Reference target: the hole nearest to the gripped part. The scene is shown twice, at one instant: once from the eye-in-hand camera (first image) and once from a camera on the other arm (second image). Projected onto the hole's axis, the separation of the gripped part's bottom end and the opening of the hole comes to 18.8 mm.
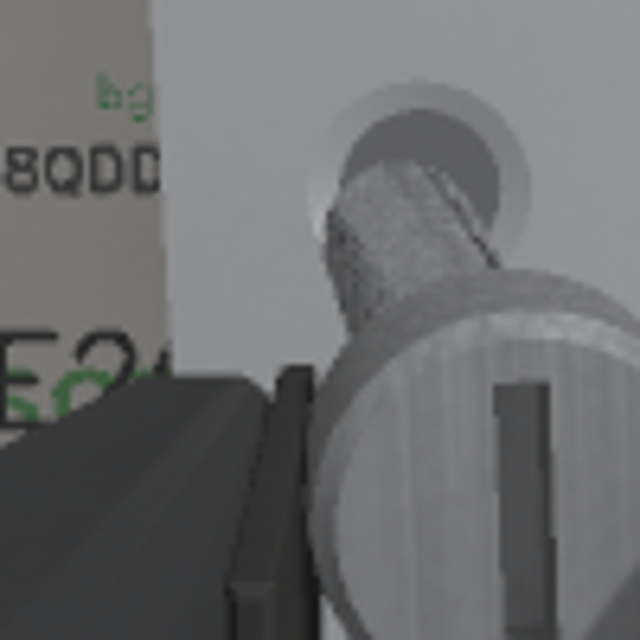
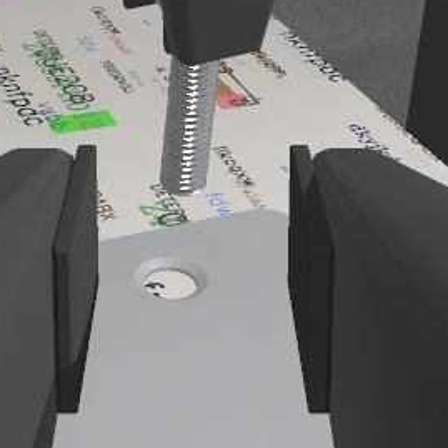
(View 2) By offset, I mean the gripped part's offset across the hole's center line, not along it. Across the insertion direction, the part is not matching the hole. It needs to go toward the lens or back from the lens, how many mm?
Toward the lens, 1 mm.

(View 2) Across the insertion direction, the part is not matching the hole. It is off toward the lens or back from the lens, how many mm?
Back from the lens, 1 mm.
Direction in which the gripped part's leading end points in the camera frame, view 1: [-0.14, -0.17, 0.97]
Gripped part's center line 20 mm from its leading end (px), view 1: [445, 342]
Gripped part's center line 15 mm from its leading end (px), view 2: [190, 110]
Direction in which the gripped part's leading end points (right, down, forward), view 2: [-0.08, 0.84, 0.53]
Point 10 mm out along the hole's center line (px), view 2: [174, 229]
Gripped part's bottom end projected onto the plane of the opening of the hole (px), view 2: [175, 275]
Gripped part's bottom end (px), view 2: [182, 182]
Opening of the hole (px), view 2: [170, 278]
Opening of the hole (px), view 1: [419, 192]
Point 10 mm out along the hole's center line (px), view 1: [413, 223]
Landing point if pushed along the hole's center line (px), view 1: [411, 174]

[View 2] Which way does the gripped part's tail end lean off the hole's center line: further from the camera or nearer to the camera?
Nearer

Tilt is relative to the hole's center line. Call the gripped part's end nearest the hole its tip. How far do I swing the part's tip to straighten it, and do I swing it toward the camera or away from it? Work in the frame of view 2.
9°, toward the camera
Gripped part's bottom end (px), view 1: [398, 235]

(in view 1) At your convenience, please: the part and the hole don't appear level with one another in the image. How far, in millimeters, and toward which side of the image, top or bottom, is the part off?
Toward the top, 1 mm

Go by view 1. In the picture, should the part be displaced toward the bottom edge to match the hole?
Yes
